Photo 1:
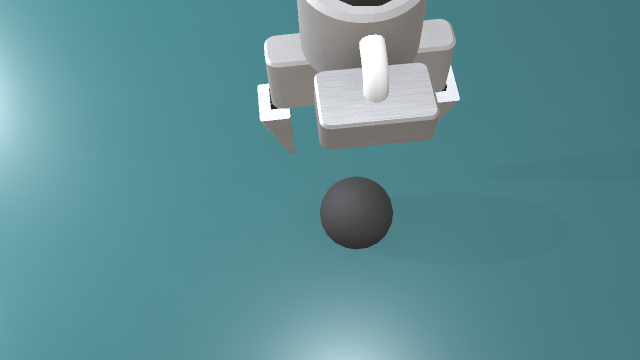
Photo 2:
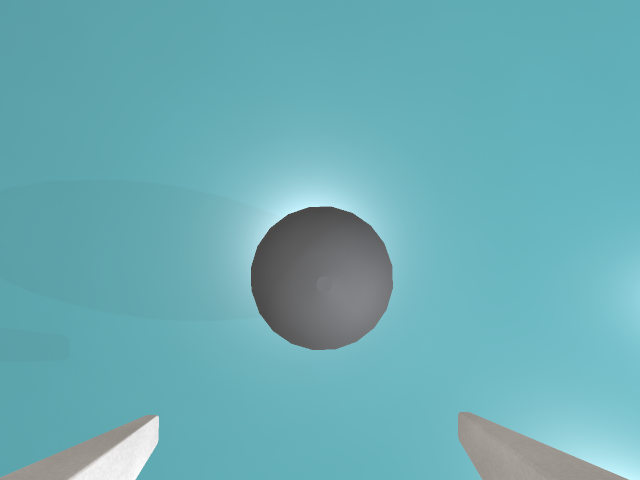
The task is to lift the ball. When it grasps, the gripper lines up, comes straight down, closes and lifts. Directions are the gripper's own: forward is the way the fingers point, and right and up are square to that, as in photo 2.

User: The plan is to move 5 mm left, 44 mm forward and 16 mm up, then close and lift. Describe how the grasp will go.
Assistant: A finger catches its edge, and pushes it aside.
